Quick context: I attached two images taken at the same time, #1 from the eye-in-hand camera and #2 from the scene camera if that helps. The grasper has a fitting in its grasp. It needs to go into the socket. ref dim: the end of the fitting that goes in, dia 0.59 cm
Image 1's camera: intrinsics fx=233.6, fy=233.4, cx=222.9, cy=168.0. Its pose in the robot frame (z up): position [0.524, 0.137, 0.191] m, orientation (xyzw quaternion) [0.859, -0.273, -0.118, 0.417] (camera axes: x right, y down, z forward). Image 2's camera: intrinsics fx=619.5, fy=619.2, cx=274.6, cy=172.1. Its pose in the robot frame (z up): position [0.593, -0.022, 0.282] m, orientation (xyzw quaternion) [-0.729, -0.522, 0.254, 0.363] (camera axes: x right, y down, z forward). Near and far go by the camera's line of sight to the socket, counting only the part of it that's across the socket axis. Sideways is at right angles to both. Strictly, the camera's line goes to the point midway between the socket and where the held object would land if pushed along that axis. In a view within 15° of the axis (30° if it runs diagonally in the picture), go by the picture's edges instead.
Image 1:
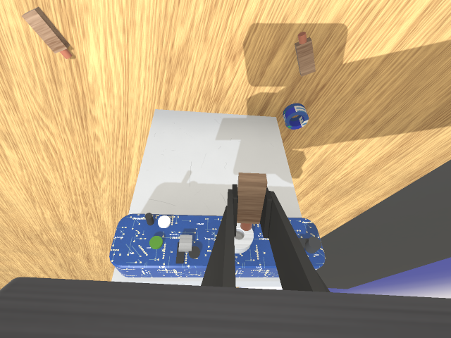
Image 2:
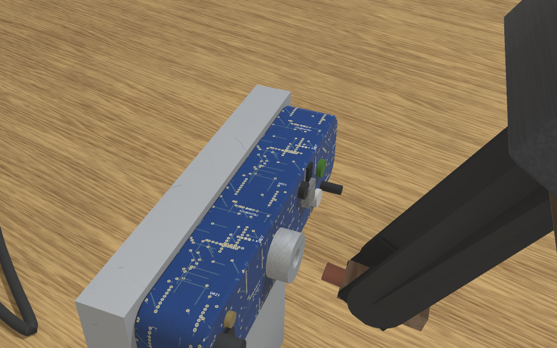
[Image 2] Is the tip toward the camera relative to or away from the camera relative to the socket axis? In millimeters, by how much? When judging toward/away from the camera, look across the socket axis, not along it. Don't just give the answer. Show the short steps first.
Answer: Image 2: tip at [324, 270], socket at [296, 258]
Image 1: tip at [246, 226], socket at [238, 233]
Let g be the gap along the axis, d the offset away from image 2's camera, and s the offset downward in image 2
s ≈ 1.4 mm
In image 2 it looks 9.3 mm out along the axis: 0.98 g + 0.22 d = 9.3
In image 1 it looks 2.2 mm across the axis (right is positive): -0.91 d + 0.41 s = 2.2
Solving: g = 9.9 mm, d = -1.8 mm
So: 1.8 mm toward
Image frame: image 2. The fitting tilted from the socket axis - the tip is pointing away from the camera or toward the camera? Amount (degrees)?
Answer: 12 deg toward
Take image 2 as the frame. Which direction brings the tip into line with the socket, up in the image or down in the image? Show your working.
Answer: Tip at [324, 270], socket at [296, 258]
Gap along the axis ≈ 10.0 mm
Pushed straight in, it lands at [294, 262]
Its miss has a component of 4.4 px down in the image
Scale that way ≈ 3.17 px/mm
Offset = 4.4 / 3.17 = 1.4 mm
So: up
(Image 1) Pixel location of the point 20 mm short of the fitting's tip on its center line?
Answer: [249, 199]
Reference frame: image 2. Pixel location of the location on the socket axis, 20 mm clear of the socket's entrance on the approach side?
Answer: [357, 275]
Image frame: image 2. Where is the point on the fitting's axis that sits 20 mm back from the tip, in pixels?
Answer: [384, 294]
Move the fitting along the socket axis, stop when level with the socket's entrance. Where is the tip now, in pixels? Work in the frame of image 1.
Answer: [242, 234]
